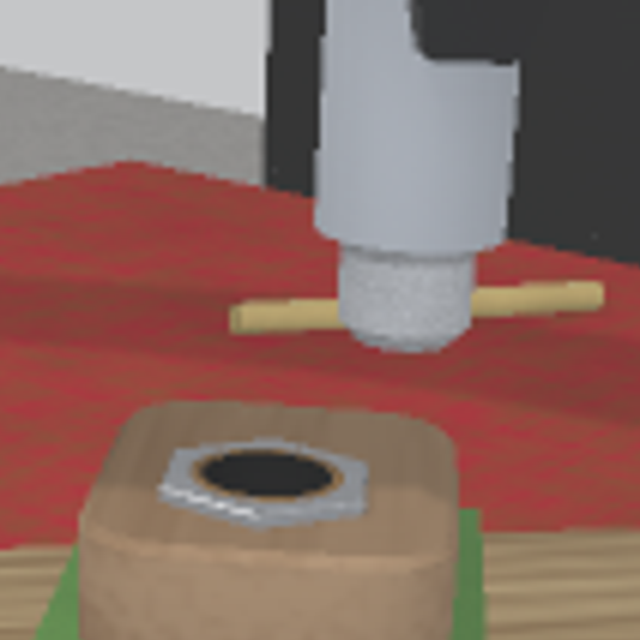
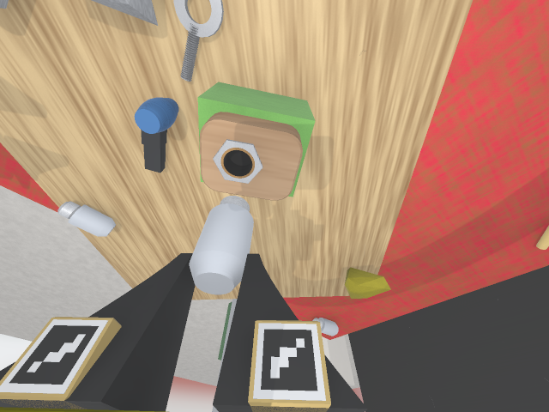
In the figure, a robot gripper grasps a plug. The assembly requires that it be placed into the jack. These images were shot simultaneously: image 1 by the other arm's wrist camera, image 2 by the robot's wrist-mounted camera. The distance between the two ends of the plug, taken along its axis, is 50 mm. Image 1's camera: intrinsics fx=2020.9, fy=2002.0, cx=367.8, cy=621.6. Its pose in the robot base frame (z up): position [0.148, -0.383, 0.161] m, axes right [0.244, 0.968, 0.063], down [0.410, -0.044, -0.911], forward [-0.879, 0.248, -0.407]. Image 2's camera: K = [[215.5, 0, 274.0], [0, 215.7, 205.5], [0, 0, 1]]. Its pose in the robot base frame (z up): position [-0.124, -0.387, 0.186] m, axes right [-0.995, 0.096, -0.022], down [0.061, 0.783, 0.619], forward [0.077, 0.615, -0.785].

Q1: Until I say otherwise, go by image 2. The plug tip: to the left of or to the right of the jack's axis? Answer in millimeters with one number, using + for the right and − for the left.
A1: 5.4

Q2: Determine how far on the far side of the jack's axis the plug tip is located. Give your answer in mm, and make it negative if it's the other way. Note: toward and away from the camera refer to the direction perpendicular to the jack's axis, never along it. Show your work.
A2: Image 2: tip at (235, 204), jack at (237, 163)
Image 1: tip at (401, 338), jack at (266, 474)
Let g be the gap along the axis, d the offset away from image 2's camera, and s the offset to the right in image 2
s ≈ 5.4 mm
In image 2 it looks 22.5 mm out along the axis: 0.49 g + 0.87 d - 0.04 s = 22.5
In image 1 it looks 18.2 mm out along the axis: 0.94 g - 0.08 d + 0.33 s = 18.2
Solving: g = 18.8 mm, d = 15.5 mm
=> 15.5

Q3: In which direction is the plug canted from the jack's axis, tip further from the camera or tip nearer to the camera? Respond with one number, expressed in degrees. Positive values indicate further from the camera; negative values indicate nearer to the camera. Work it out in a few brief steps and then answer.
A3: If it were straight, the plug would be seen about 40° from end-on
It's seen about 40° from end-on
Its back end leans 40 - 40 = 0°
=> 0

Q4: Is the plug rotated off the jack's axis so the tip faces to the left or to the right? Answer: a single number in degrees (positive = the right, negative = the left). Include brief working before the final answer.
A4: Tip at (235, 204)
50 mm back along its center line: (214, 283)
If it were straight, that would be at (214, 283)
The difference has a component of 0.0 px to the left
At about 2.6 px/mm, that's 0.0 / 2.6 = 0.0 mm
Its back end leans asin(0.0 / 50) = 0° that way
=> 0
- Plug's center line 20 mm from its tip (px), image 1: (413, 182)
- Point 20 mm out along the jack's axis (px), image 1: (273, 325)
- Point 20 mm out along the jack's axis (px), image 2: (231, 181)
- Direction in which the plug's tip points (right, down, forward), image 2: [0.02, -0.62, 0.79]
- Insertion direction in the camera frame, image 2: [0.02, -0.62, 0.79]
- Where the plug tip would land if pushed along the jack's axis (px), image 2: (240, 187)
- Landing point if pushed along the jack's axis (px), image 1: (391, 475)

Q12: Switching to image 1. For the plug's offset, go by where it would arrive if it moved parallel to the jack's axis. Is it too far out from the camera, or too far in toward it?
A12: Too far out from the camera, 2.3 mm.

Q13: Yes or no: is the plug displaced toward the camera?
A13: No
